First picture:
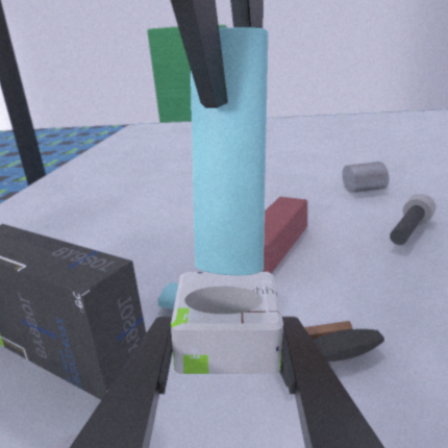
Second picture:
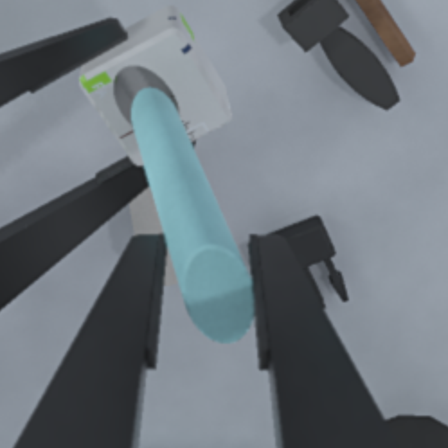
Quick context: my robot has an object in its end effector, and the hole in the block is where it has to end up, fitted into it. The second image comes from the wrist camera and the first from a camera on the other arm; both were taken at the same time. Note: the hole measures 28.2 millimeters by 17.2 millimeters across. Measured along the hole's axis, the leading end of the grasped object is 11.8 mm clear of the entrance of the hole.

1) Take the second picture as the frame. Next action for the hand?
Tilt the object's tail end 8° left and 4° away from the camera, pivoting on its leading end. Twist it 13° counterclockwise, as seen from its tail end. Move the object 0.003 m left. Then push it straight in.
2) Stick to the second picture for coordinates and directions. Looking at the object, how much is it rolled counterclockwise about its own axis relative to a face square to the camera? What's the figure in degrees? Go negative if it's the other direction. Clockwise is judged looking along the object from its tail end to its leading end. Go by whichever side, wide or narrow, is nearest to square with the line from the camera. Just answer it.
-1
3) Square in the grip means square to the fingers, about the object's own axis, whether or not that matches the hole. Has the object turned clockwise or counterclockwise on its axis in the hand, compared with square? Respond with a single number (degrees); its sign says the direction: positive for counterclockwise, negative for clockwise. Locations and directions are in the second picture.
16
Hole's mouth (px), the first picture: (223, 299)
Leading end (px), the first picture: (228, 268)
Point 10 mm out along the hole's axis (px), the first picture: (223, 275)
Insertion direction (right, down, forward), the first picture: [0.00, 0.92, 0.39]
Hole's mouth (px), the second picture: (147, 103)
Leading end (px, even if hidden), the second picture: (156, 124)
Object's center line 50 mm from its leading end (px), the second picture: (191, 218)
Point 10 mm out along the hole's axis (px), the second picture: (147, 119)
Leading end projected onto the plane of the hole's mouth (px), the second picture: (155, 104)
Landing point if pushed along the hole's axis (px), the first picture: (228, 296)
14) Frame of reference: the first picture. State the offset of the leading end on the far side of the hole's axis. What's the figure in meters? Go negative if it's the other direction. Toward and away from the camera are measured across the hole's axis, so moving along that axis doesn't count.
0.002
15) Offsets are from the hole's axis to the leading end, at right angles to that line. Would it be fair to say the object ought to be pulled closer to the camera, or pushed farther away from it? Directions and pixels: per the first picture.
pulled
